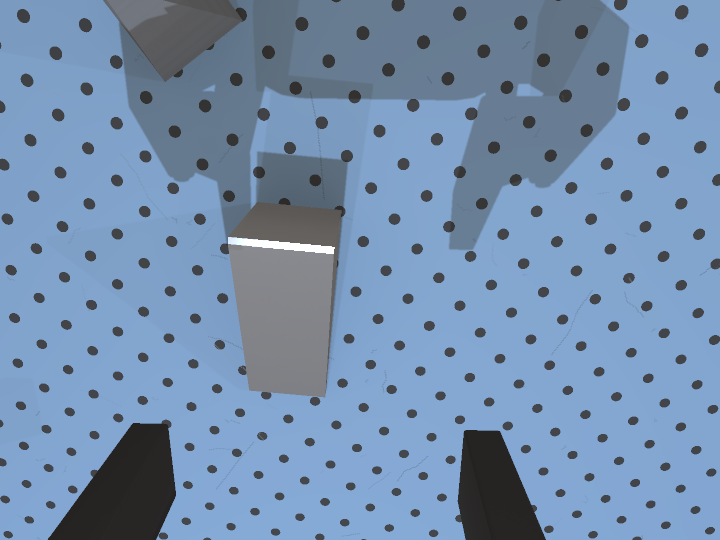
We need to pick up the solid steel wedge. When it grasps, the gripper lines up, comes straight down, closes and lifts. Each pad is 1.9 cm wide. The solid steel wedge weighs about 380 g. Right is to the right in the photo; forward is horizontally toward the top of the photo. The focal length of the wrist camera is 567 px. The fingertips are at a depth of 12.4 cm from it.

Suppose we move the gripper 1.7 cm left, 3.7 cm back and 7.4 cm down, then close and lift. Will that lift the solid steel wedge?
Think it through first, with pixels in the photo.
Open fingertips: (203, 413) and (376, 416)
Their height above the table: 1.3 cm
Way in: clear.
Between the pads: nothing. They close 0.5 cm short of it.
Answer: No
